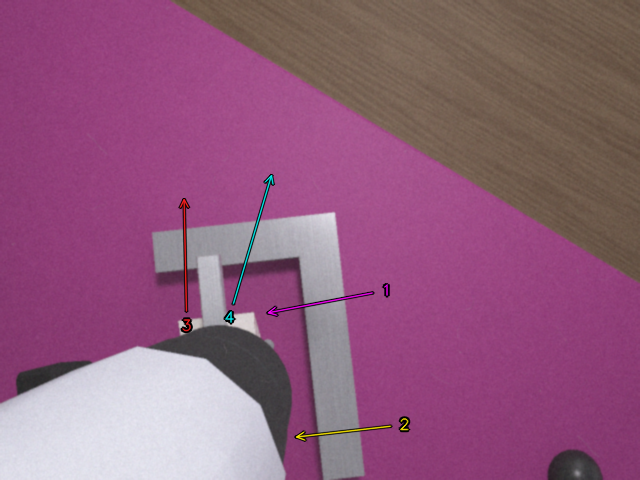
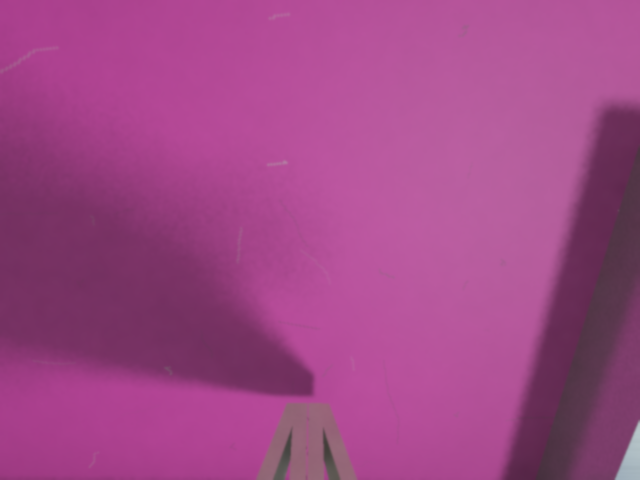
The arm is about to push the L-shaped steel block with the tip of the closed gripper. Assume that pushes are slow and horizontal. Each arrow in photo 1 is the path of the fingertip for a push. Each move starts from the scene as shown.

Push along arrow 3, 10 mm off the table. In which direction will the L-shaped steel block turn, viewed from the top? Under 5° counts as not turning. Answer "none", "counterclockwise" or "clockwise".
clockwise

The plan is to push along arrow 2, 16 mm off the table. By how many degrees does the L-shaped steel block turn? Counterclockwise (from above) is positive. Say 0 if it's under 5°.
-20

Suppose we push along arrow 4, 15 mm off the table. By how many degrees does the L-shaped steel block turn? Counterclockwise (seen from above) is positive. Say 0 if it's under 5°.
-26
